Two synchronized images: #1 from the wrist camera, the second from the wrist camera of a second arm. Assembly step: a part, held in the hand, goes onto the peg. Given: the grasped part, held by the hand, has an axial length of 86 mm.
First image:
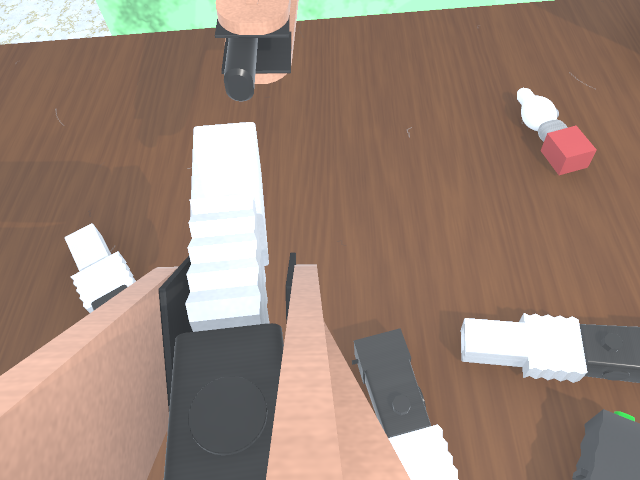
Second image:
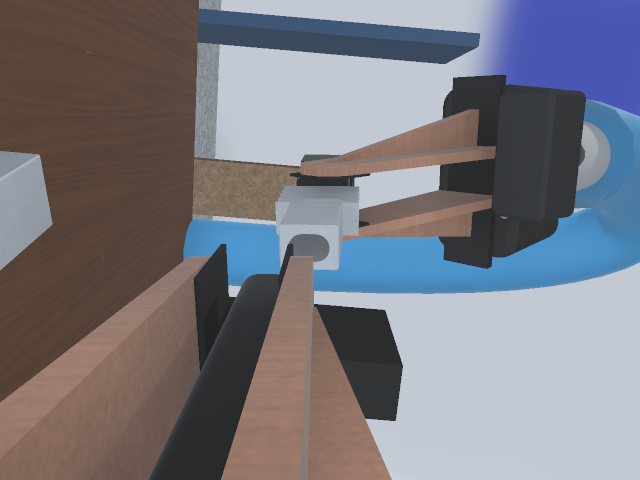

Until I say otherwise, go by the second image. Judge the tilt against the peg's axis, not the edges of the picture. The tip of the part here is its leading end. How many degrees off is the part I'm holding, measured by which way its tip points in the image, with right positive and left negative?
-3°
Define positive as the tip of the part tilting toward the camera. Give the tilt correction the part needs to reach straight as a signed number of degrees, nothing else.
7
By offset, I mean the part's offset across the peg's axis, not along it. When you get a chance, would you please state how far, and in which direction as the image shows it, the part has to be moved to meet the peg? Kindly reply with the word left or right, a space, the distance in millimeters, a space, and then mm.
left 6.9 mm
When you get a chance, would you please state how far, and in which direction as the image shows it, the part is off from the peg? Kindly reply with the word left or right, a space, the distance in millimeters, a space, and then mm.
right 6.9 mm
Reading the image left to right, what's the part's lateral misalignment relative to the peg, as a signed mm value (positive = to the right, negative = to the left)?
+6.9 mm
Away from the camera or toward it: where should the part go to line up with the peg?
Away from it
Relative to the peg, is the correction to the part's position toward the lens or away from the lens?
Away from the lens
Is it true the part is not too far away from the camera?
Yes
